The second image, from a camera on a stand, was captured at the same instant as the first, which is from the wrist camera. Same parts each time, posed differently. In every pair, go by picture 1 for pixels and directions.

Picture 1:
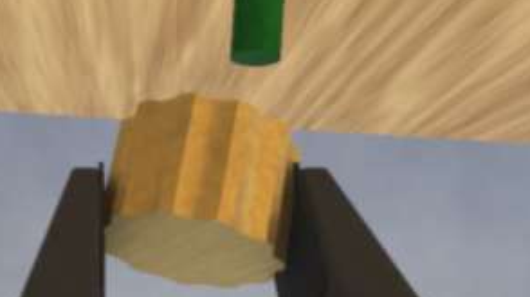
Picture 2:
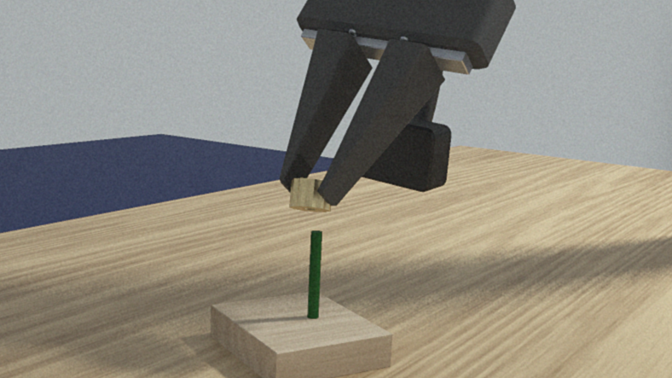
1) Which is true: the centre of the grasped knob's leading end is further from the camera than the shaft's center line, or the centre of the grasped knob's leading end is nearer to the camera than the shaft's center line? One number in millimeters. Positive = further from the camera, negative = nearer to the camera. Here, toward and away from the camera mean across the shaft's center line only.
-0.9
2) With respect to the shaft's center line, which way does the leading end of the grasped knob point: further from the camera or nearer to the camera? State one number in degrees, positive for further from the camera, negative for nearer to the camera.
18
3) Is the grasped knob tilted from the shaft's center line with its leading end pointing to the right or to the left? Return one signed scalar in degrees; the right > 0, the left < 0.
6
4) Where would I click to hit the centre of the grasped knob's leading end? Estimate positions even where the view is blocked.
(208, 144)

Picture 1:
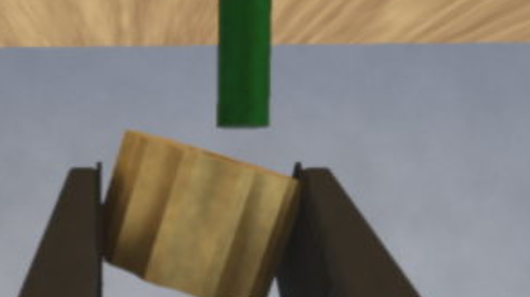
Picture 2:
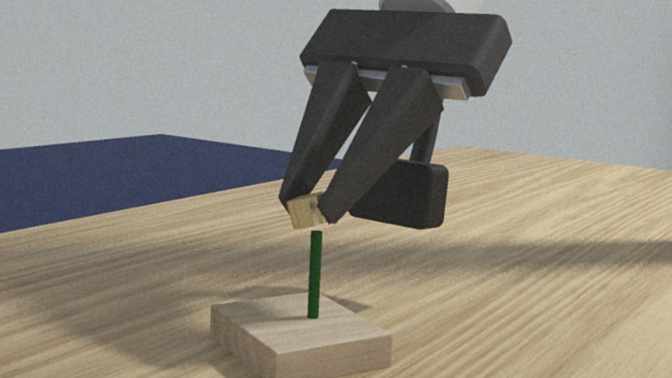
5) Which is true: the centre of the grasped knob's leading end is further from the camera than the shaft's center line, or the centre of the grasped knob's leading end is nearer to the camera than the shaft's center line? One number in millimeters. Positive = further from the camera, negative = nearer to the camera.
-2.2
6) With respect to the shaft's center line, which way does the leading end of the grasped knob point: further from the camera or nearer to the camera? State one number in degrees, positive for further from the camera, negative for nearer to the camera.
-4
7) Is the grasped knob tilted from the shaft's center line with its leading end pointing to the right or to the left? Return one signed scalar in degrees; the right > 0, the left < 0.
17
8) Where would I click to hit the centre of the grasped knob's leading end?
(215, 155)

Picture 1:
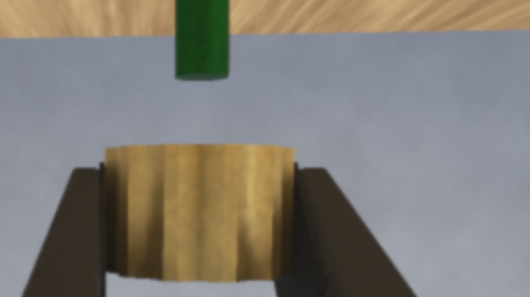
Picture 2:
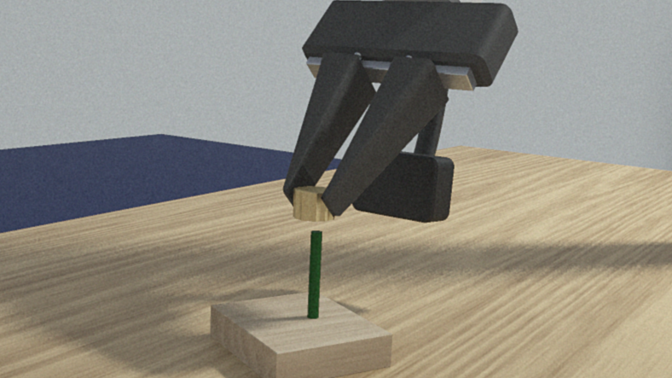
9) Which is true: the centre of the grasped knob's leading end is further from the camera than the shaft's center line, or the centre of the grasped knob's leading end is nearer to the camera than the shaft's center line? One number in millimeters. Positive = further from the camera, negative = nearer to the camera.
2.6
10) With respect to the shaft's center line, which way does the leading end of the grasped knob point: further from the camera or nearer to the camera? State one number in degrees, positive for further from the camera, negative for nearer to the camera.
0
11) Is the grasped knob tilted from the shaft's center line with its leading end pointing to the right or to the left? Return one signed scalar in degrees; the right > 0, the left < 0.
1
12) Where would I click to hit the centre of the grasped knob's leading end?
(198, 149)

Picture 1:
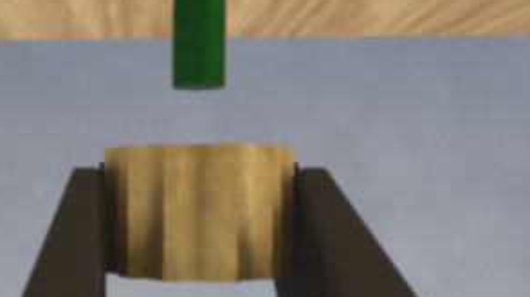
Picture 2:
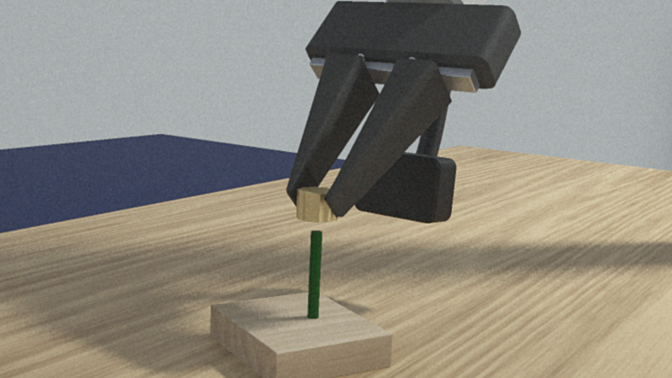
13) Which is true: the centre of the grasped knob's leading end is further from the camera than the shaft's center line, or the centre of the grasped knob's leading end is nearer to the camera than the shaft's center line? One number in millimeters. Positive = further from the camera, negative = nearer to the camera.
0.0
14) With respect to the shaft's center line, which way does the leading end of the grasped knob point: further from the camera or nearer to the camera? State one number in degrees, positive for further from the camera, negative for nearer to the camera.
0
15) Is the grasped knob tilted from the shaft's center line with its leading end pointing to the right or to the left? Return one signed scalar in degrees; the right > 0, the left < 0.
0
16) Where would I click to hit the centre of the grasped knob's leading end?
(197, 149)

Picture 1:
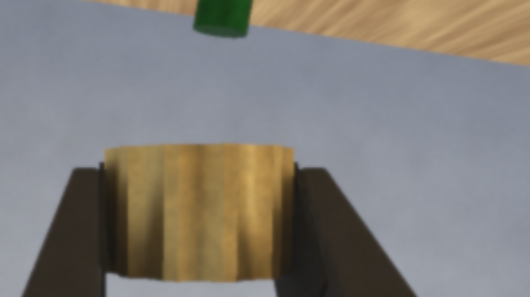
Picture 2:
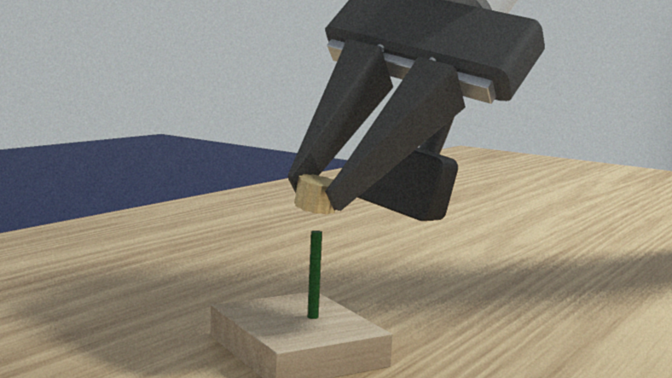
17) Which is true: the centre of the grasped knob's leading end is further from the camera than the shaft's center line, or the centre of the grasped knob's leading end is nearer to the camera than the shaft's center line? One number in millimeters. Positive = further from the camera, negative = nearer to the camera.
2.5
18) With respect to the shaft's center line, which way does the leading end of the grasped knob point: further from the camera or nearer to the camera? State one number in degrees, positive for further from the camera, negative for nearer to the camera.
1
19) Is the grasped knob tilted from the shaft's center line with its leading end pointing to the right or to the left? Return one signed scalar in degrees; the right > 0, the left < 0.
-9
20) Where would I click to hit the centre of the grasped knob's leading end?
(197, 149)

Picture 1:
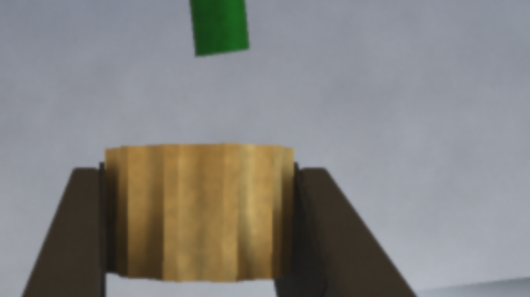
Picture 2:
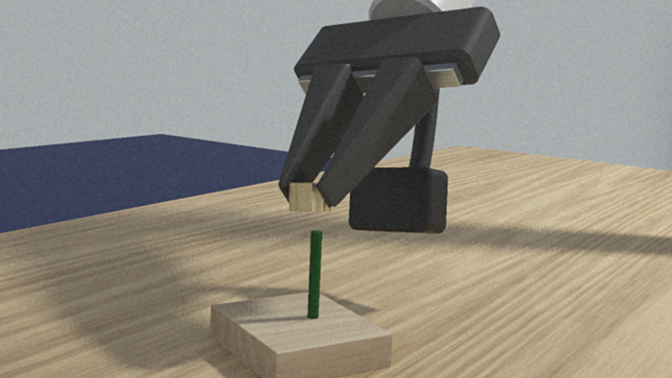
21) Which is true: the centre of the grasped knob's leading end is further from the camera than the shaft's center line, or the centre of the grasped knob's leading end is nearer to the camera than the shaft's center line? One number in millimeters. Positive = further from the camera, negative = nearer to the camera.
0.6
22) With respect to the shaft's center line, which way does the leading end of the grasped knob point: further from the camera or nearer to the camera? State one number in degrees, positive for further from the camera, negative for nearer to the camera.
8
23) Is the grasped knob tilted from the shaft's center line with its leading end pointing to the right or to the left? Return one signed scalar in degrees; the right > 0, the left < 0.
7
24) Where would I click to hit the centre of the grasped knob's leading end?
(197, 149)
